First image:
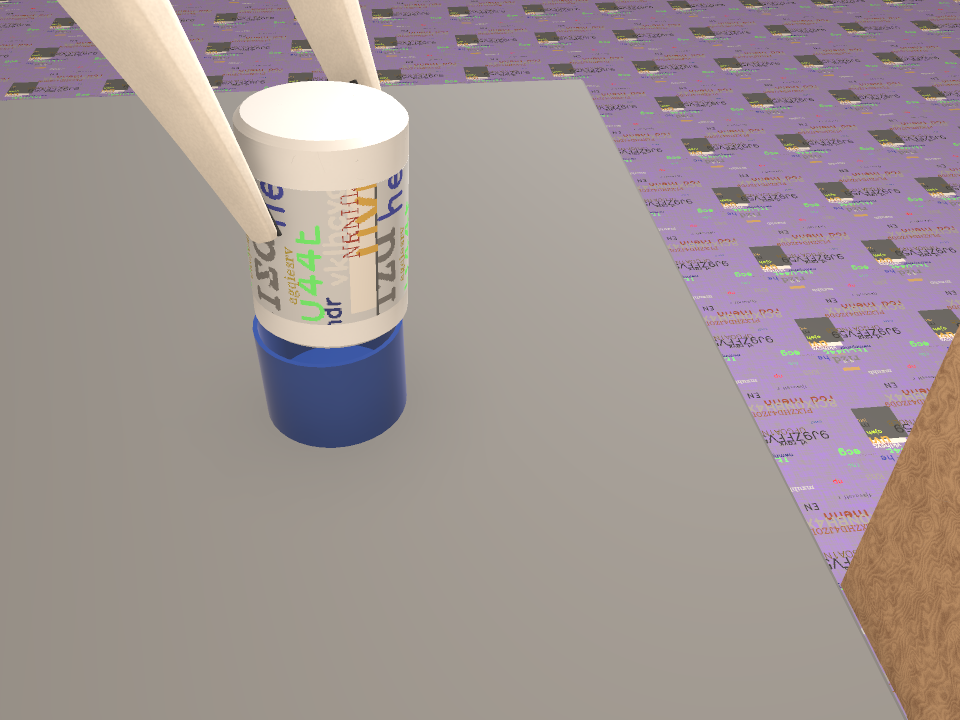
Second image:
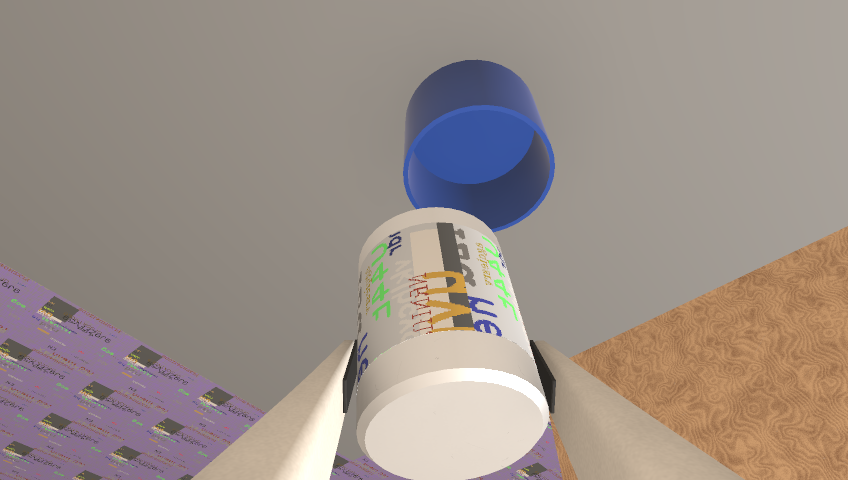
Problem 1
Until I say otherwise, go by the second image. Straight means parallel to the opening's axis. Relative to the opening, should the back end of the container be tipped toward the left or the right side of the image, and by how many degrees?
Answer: Toward the left side, 4 degrees
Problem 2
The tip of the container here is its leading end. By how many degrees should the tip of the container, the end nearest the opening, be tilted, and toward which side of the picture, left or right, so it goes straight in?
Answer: 4° to the right
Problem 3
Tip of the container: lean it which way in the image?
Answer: Right
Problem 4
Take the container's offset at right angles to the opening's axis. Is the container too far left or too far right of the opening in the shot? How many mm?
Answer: Left, 19.0 mm
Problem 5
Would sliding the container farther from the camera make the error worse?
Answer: Yes
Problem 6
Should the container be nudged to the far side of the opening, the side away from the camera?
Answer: No
